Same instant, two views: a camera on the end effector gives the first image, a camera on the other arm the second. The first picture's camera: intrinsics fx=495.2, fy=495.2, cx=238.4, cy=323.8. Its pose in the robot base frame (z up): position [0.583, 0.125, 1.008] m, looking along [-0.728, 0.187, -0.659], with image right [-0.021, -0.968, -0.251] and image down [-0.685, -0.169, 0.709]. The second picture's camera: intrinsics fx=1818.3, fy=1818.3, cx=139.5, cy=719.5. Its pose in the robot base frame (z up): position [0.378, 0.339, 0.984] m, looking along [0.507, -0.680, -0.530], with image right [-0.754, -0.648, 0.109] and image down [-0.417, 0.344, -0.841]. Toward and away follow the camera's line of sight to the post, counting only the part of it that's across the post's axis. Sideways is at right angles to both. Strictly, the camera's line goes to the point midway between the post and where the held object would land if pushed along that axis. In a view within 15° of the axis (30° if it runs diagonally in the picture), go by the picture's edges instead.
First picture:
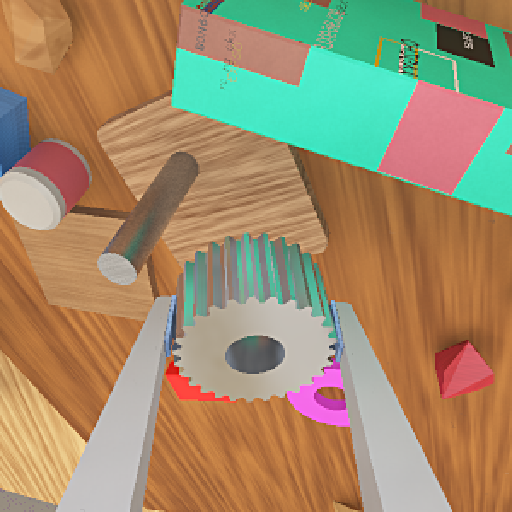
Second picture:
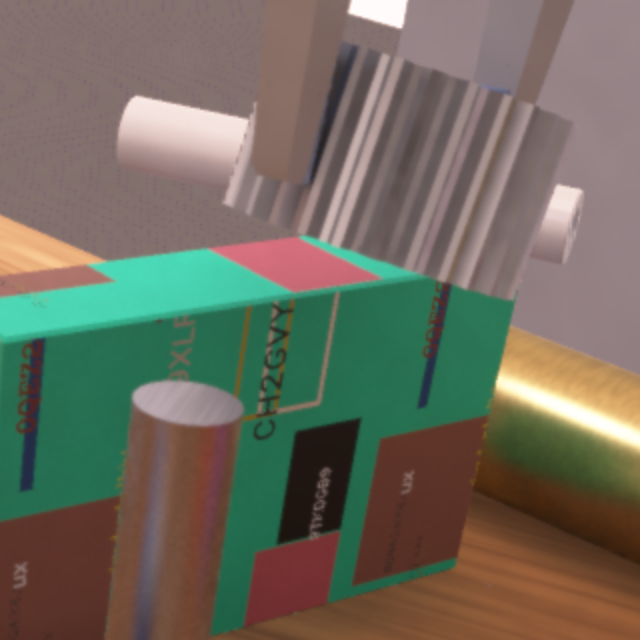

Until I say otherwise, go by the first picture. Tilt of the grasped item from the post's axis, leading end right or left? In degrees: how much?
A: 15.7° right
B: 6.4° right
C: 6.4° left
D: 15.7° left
D
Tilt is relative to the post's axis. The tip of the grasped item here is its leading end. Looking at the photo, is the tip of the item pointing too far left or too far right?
It's pointing too far left.
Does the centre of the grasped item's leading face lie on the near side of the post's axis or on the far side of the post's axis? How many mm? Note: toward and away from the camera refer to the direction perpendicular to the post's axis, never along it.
24 mm to the near side
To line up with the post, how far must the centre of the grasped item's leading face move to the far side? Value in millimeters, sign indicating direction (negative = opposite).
24
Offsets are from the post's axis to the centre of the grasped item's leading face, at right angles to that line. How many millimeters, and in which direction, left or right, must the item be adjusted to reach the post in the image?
35 mm, left
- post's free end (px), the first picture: [116, 269]
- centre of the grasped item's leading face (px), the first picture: [249, 291]
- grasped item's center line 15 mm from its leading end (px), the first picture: [253, 335]
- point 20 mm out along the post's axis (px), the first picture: [86, 316]
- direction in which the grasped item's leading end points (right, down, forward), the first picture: [-0.05, -0.73, 0.68]
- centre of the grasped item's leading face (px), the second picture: [367, 250]
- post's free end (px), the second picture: [188, 402]
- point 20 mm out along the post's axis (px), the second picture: [212, 220]
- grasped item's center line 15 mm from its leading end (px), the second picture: [409, 129]
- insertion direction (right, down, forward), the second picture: [-0.11, 0.84, 0.53]
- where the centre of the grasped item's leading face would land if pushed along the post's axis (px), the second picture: [357, 309]
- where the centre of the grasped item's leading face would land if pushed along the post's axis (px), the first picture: [256, 273]
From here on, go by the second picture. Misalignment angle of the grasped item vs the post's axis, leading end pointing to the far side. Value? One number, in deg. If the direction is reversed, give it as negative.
-14.1
